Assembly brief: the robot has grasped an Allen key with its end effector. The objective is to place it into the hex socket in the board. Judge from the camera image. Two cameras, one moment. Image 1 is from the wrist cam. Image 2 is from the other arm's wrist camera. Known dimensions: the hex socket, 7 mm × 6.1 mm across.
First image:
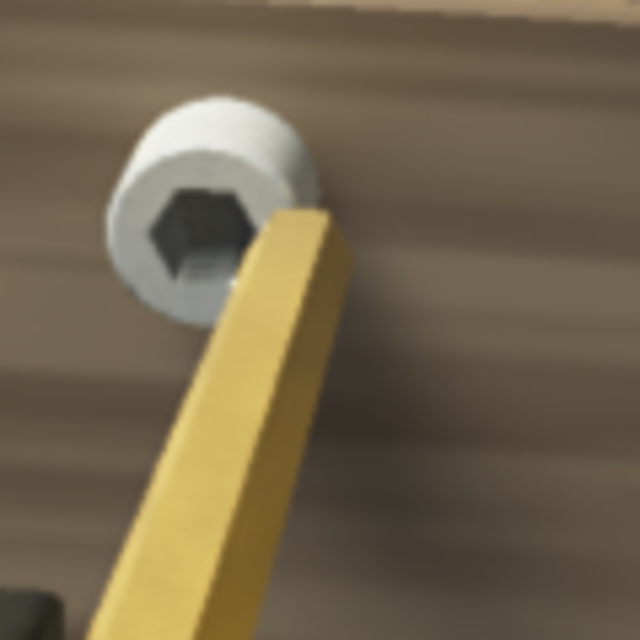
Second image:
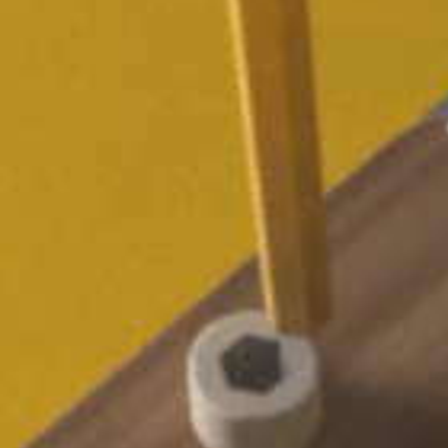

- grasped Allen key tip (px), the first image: (301, 254)
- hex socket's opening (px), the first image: (204, 237)
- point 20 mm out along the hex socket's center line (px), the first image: (153, 363)
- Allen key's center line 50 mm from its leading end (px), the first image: (203, 540)
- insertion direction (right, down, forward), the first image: [0.10, -0.27, 0.96]
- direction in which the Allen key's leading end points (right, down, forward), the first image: [0.07, -0.17, 0.98]
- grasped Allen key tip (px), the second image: (300, 315)
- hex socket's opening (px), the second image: (254, 364)
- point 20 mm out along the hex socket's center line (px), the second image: (250, 242)
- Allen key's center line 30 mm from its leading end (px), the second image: (278, 94)
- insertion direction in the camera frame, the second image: [-0.17, 0.48, 0.86]
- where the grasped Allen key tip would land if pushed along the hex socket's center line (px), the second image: (300, 324)
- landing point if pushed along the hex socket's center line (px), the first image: (304, 244)
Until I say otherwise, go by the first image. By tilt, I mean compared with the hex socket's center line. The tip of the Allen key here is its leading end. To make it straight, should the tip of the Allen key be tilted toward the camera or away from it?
The tip should be tilted 6° toward the camera.
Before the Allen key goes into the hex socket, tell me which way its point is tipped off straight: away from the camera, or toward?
Away
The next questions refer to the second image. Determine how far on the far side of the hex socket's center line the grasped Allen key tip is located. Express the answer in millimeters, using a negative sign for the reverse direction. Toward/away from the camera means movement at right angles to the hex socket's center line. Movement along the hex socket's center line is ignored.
4.3
